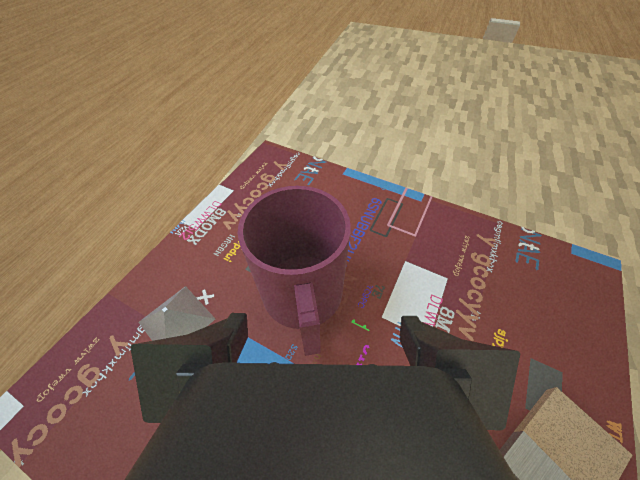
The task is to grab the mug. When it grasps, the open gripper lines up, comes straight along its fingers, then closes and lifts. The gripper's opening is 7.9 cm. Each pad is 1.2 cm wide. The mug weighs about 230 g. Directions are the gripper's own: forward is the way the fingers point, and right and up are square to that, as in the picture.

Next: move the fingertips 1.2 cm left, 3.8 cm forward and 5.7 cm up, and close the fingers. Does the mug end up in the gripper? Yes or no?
No
